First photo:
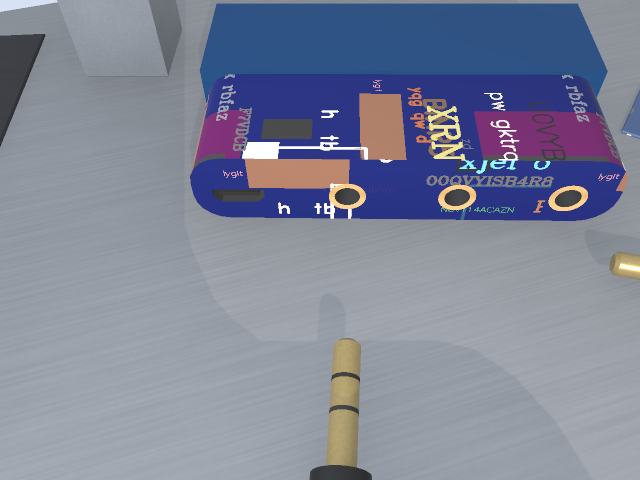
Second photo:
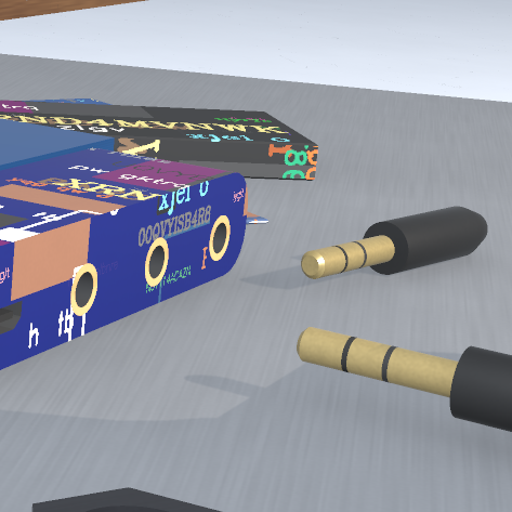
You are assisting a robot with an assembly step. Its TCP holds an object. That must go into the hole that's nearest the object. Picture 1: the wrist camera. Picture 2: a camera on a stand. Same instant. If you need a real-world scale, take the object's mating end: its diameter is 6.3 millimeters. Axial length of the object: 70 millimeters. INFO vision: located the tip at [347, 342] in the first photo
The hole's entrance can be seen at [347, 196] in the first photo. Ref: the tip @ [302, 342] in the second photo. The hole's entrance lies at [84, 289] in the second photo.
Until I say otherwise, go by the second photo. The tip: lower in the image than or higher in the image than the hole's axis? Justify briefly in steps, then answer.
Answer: Tip at [302, 342], hole at [84, 289]
Gap along the axis ≈ 45.1 mm
Pushed straight in, it lands at [83, 293]
Its miss has a component of 4.2 px down in the image
Scale that way ≈ 5.2 px/mm
Offset = 4.2 / 5.2 = 0.8 mm
Final answer: lower
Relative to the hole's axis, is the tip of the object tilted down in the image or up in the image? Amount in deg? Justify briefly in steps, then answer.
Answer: Tip at [302, 342]
30 mm back along its center line: [463, 381]
If it were straight, that would be at [466, 379]
The difference has a component of 2.7 px down in the image
At about 5.89 px/mm, that's 2.7 / 5.89 = 0.5 mm
Its tail end leans asin(0.5 / 30) = 1° that way, so its tip points up in the image
Final answer: up, 1 degree
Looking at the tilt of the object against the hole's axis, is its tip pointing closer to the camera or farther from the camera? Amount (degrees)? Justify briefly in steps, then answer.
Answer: If it were straight, the object would be seen about 70° from end-on
It's seen about 67° from end-on
Its tail end leans 70 - 67 = 3° closer to the camera, so its tip points farther from the camera
Final answer: farther, 3 degrees
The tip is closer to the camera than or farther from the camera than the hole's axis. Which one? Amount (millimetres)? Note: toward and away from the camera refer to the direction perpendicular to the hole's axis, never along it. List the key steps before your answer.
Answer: The second photo: tip at [302, 342], hole at [84, 289]
The first photo: tip at [347, 342], hole at [347, 196]
Let g be the gap along the axis, d the offset away from the second photo's camera, and s the offset downward in the second photo
s ≈ 0.8 mm
In the second photo it looks 40.1 mm out along the axis: 0.89 g + 0.46 d = 40.1
In the first photo it looks 0.0 mm across the axis (right is positive): 0.95 d - 0.31 s = 0.0
Solving: g = 44.9 mm, d = 0.3 mm
Final answer: farther, 0.3 mm
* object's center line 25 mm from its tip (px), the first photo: [342, 450]
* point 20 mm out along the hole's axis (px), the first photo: [347, 254]
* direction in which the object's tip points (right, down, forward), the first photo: [0.07, -0.78, 0.62]
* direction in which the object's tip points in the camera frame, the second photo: [-0.81, -0.19, 0.55]
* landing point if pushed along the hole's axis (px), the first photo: [347, 198]
